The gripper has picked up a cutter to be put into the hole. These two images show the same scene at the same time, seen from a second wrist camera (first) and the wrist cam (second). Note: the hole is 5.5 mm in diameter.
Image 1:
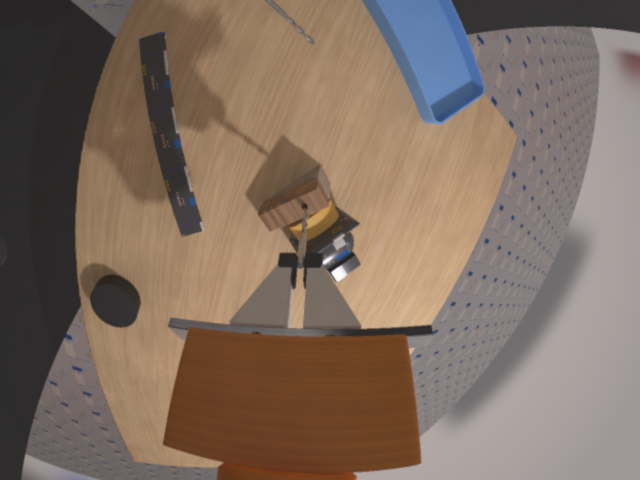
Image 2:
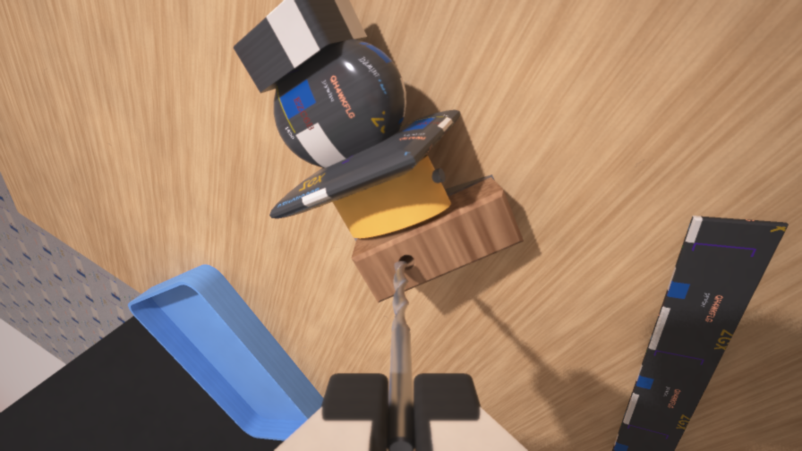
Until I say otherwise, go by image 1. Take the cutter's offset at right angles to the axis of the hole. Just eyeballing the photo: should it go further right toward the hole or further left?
It should go further left.
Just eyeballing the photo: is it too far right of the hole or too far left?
It's too far right.
